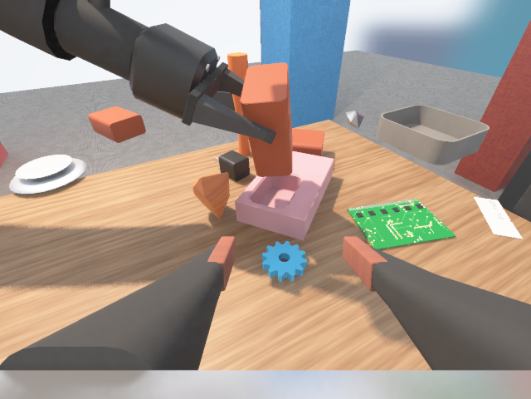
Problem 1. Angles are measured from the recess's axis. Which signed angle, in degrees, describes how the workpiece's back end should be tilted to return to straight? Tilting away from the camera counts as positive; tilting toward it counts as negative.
+14°

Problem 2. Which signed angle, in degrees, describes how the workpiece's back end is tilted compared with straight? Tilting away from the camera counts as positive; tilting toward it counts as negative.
-14°

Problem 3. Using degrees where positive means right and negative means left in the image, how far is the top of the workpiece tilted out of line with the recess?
-6°

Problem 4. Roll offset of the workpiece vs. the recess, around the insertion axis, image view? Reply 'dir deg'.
ccw 19

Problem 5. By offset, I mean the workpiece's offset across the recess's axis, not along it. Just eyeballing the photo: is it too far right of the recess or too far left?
It's too far left.

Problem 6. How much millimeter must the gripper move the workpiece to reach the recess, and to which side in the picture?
2.0 mm to the right

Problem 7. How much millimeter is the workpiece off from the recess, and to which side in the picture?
2.0 mm to the left
